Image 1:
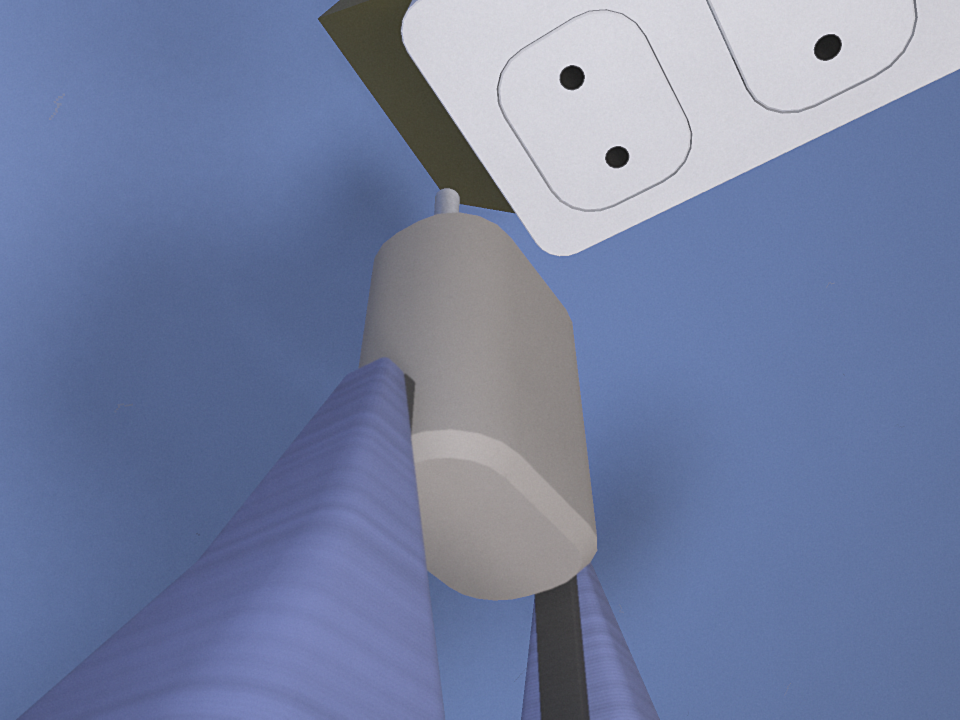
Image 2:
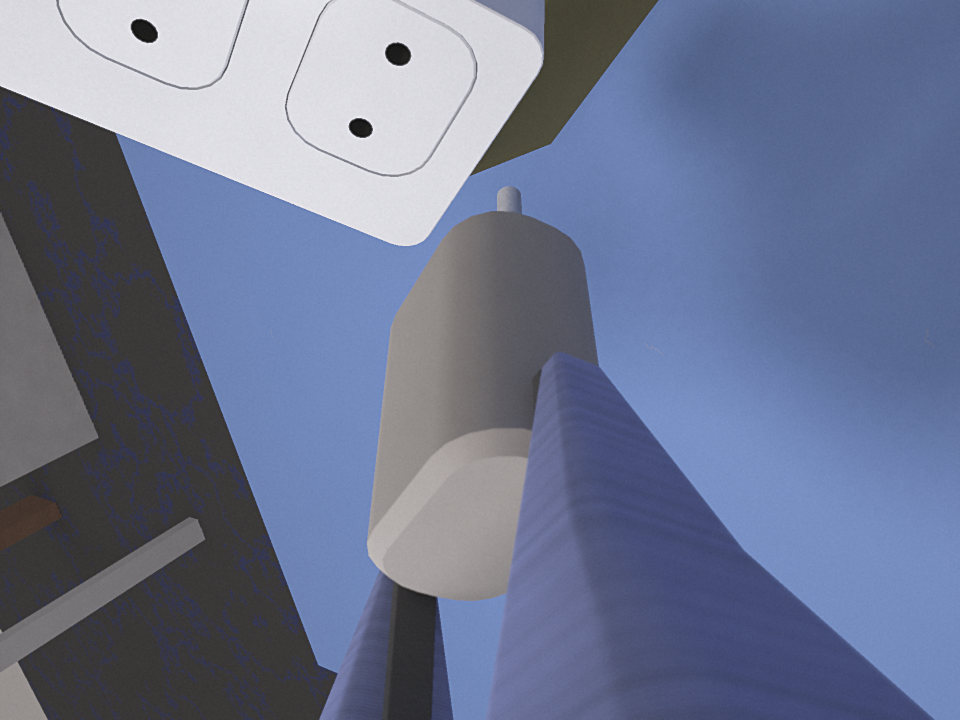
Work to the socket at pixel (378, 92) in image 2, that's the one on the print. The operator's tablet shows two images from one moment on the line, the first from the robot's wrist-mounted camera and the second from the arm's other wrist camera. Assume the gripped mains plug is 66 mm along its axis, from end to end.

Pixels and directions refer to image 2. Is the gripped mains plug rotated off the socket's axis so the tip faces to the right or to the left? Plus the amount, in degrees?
left, 2°
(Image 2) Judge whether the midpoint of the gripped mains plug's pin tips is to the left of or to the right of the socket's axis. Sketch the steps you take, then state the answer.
Tip at [483, 233], socket at [378, 92]
Gap along the axis ≈ 24.5 mm
Pushed straight in, it lands at [490, 149]
Its miss has a component of 118.3 px to the right
Scale that way ≈ 5.06 px/mm
Offset = 118.3 / 5.06 = 23.4 mm
So: right
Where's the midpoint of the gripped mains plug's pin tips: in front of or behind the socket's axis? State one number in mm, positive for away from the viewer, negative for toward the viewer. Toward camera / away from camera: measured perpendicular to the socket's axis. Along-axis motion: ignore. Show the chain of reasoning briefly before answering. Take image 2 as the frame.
Image 2: tip at [483, 233], socket at [378, 92]
Image 1: tip at [476, 233], socket at [595, 118]
Let g be the gap along the axis, d the offset away from image 2's camera, and s the offset to the right in image 2
s ≈ 23.4 mm
In image 2 it looks 19.3 mm out along the axis: 0.59 g + 0.8 d - 0.09 s = 19.3
In image 1 it looks 18.3 mm out along the axis: 0.39 g - 0.67 d + 0.63 s = 18.3
Solving: g = 24.3 mm, d = 8.8 mm
So: 8.8
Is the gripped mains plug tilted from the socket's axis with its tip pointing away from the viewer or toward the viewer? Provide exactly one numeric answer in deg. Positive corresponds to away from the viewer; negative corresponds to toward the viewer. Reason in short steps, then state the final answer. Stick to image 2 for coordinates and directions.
Tip at [483, 233]
50 mm back along its center line: [484, 442]
If it were straight, that would be at [466, 466]
The difference has a component of 23.9 px toward the viewer
At about 3.59 px/mm, that's 23.9 / 3.59 = 6.7 mm
Its rear end leans asin(6.7 / 50) = 8° that way, so its tip points away from the viewer
So: 8
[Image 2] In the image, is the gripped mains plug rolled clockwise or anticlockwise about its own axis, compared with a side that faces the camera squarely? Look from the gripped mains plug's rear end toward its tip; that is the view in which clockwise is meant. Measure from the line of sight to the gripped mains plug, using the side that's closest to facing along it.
clockwise
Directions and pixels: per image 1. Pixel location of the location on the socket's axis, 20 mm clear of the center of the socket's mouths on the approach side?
[598, 163]
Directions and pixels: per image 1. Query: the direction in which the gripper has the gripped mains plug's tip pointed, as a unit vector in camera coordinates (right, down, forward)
[0.00, -0.71, 0.70]
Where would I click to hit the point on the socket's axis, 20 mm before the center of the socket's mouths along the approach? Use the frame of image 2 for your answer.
[364, 159]
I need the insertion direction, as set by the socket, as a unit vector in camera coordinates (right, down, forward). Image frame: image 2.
[0.06, -0.79, 0.61]
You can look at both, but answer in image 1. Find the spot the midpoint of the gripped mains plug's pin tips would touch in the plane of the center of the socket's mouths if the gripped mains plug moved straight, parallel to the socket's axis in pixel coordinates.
[486, 173]
